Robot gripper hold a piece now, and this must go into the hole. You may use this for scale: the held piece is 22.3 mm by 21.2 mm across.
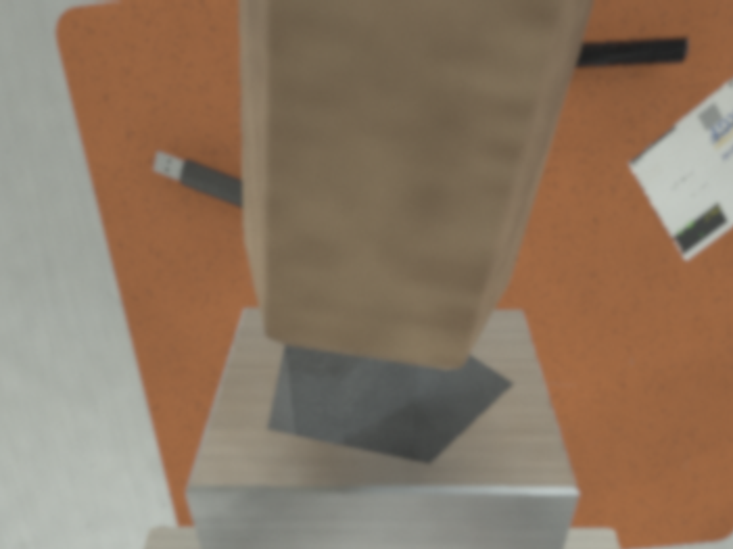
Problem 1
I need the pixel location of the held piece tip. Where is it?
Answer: (373, 296)
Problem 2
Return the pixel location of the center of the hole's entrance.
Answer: (383, 382)
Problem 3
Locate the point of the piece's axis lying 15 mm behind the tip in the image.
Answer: (401, 88)
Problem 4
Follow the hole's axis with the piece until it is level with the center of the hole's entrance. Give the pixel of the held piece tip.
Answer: (374, 398)
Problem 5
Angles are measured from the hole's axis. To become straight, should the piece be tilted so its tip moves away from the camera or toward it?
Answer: It should be tilted so its tip moves toward the camera.
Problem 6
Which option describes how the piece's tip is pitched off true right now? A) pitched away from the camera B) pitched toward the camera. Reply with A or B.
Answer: A
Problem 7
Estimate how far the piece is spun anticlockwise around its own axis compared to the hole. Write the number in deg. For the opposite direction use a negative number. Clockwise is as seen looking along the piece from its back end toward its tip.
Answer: 14
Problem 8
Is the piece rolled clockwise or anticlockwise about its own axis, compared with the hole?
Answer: Anticlockwise
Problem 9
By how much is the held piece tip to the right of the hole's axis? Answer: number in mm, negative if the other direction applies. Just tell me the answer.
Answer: -0.9
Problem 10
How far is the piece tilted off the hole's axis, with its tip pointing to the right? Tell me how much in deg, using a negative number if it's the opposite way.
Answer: -7
